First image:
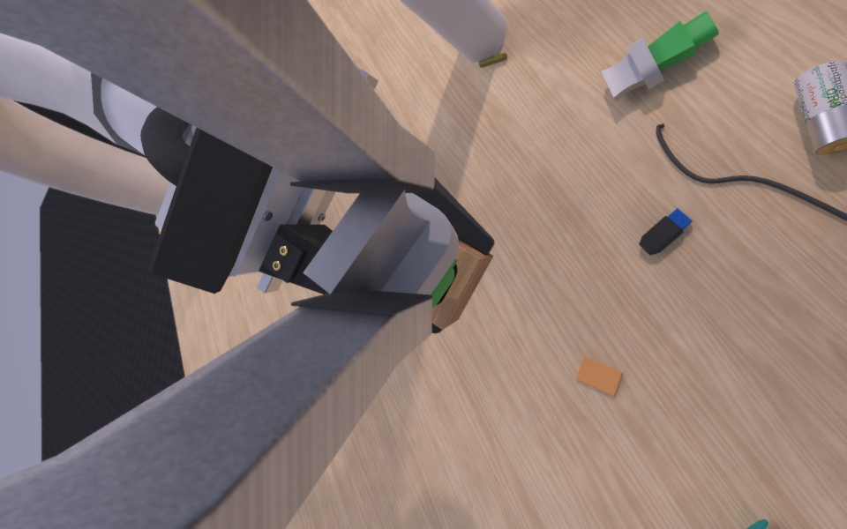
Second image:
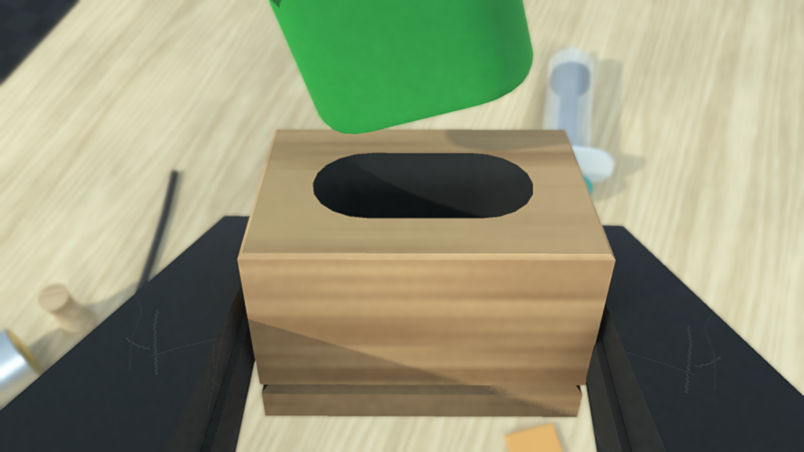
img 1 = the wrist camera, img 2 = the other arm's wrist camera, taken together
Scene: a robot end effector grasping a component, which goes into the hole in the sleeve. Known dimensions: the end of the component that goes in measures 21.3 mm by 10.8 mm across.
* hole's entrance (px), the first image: (437, 280)
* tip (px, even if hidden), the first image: (433, 286)
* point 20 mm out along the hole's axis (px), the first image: (418, 286)
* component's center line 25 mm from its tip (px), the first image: (416, 274)
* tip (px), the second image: (425, 90)
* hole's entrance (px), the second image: (422, 183)
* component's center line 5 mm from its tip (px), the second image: (410, 44)
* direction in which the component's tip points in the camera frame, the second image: [0.30, 0.74, 0.60]
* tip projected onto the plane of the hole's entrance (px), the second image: (423, 172)
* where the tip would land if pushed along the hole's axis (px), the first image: (441, 283)

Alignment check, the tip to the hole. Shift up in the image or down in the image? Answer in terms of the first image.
up

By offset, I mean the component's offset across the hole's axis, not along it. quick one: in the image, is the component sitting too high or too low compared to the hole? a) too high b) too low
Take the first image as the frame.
b

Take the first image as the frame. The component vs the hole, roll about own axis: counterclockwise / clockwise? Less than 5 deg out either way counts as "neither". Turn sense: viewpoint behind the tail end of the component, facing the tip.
neither

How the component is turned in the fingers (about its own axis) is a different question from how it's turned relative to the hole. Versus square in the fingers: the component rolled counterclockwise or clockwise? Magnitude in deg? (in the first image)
clockwise, 31 deg

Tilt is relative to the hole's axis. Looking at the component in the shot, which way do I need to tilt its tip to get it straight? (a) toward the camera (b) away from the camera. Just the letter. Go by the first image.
a

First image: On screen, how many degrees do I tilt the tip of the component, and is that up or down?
13°, up

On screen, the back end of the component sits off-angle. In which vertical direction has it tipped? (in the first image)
Up

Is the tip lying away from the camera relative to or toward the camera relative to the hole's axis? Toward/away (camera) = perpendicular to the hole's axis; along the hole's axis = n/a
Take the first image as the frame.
toward

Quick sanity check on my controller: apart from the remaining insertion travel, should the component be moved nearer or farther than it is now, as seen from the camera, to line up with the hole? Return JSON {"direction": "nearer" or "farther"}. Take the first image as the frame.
{"direction": "farther"}

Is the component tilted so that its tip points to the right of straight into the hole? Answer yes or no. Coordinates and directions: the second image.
yes

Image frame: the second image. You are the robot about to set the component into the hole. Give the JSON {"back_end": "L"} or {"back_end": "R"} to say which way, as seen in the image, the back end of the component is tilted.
{"back_end": "L"}
